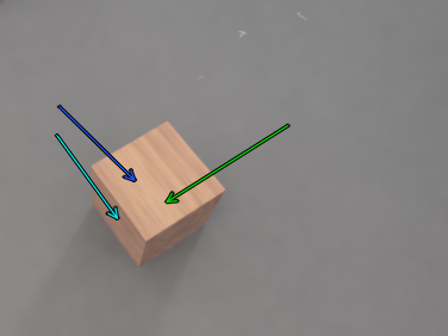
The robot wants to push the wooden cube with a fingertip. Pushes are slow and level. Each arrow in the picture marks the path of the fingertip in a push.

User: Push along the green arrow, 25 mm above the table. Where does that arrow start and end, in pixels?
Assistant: From (288, 125) to (166, 201)

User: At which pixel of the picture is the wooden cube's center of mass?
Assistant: (152, 197)

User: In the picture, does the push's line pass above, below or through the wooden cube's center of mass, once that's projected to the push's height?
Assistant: Below it

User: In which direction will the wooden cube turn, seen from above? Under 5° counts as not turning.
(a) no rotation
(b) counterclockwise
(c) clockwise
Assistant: c
